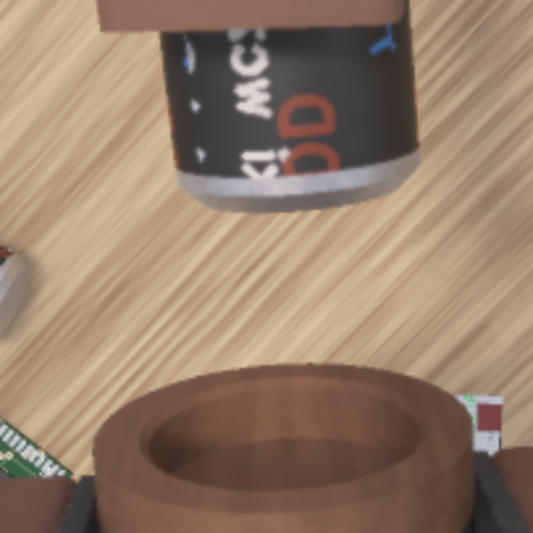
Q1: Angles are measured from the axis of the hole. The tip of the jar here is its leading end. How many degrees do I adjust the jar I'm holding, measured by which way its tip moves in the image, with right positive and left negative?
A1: -3°
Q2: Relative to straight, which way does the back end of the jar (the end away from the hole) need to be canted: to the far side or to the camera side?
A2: Camera side
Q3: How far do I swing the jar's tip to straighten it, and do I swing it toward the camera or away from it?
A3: 2°, away from the camera
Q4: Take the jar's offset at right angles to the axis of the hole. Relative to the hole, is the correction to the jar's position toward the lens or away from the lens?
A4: Toward the lens
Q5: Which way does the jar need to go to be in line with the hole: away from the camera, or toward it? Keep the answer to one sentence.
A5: It needs to go toward the camera.
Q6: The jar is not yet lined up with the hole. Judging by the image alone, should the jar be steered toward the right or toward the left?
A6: Toward the left
